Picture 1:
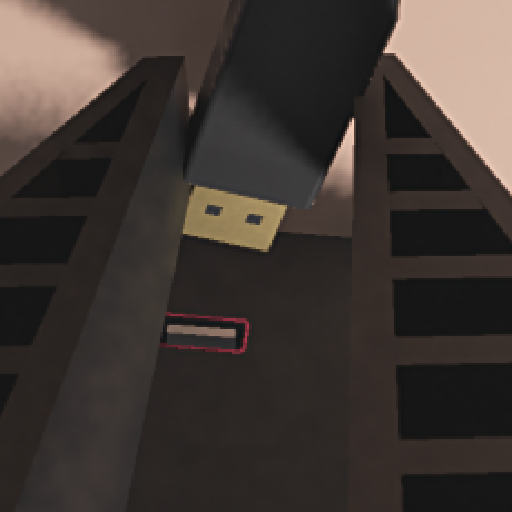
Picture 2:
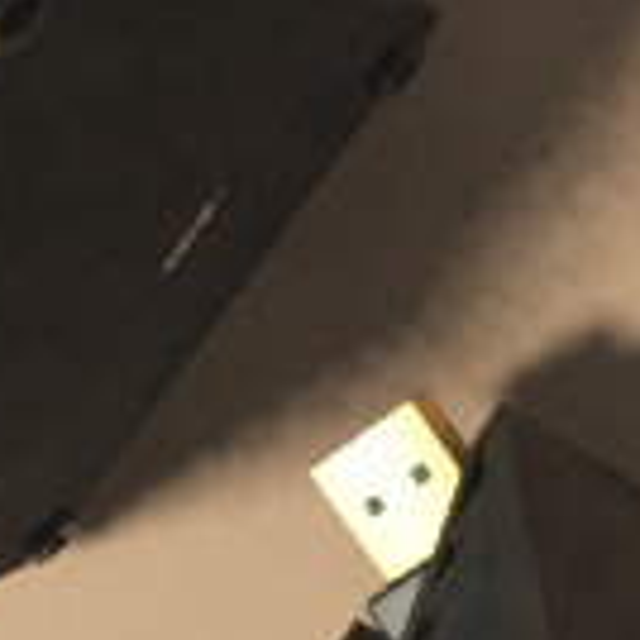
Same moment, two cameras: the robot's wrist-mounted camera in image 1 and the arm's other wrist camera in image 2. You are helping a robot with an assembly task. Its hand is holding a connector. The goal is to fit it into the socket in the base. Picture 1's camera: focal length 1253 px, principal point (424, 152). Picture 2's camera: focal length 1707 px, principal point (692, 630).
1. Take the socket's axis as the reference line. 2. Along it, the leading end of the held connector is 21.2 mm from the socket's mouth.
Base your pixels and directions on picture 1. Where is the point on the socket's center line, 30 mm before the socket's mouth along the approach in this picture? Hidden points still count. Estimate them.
(194, 186)
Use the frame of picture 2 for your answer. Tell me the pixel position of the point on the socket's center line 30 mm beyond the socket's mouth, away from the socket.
(465, 470)
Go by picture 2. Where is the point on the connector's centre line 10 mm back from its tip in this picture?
(435, 524)
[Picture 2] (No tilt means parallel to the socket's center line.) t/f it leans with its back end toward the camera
false
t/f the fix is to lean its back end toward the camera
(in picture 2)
true
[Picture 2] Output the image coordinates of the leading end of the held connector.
(368, 429)
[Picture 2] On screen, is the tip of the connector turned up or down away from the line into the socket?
up
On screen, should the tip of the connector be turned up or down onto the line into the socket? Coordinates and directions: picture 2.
down
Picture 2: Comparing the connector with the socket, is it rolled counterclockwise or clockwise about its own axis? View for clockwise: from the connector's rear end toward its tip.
counterclockwise
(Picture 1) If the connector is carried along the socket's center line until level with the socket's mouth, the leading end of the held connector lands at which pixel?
(225, 329)
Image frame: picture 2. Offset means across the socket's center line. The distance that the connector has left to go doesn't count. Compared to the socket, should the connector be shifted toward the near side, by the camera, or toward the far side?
Toward the near side, 2.0 mm.
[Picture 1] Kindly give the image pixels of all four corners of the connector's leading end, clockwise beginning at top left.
(180, 207), (269, 226), (267, 252), (176, 233)
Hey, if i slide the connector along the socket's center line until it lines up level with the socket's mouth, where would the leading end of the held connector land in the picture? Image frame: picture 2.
(180, 266)
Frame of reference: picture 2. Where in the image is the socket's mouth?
(197, 236)
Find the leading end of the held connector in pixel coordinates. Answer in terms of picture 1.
(223, 229)
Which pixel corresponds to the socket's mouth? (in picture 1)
(200, 332)
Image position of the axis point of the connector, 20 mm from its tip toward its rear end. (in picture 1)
(266, 124)
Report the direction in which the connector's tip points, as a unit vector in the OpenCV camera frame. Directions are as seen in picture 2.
[-0.56, -0.81, -0.16]
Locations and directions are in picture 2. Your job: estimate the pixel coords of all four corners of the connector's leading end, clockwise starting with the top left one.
(307, 471), (410, 397), (428, 388), (327, 460)
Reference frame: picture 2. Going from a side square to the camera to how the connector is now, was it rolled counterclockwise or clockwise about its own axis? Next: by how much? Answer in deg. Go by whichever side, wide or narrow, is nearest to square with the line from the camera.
24.7° counterclockwise
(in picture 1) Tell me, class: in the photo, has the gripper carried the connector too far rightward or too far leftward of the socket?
It has carried it too far rightward.
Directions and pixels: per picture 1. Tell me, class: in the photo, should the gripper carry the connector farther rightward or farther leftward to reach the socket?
It should carry it farther leftward.
